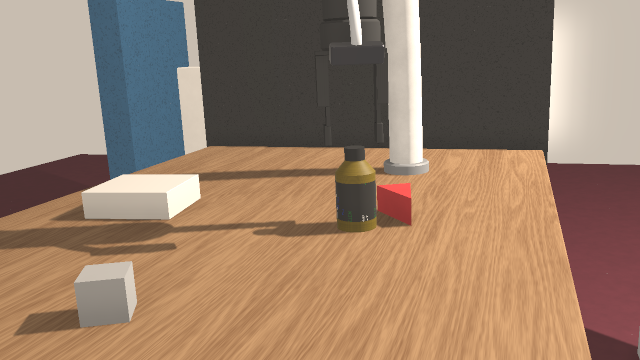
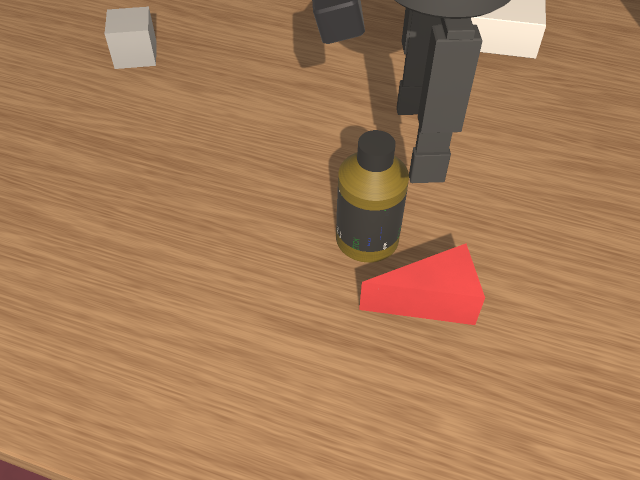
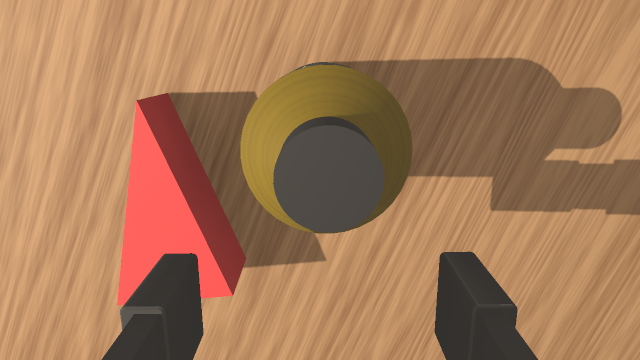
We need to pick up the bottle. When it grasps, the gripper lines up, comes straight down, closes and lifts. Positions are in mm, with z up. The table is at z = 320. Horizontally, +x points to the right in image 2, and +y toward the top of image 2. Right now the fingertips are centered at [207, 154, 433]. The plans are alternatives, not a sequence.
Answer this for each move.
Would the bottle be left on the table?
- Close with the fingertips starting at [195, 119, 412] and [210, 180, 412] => Yes.
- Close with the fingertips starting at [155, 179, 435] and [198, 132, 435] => Yes.
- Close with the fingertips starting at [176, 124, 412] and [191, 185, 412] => No.
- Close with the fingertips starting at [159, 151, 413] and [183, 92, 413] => Yes.
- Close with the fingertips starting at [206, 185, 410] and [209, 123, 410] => Yes.
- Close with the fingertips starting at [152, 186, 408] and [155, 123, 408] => Yes.
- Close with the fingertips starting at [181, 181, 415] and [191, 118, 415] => No.
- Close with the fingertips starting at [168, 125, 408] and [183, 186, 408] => No.
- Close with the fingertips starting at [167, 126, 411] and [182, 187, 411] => No.
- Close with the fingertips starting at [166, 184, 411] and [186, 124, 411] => No.
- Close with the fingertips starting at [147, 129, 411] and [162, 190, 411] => Yes.
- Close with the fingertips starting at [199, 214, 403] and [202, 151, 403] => Yes.
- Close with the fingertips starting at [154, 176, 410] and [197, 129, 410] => No.
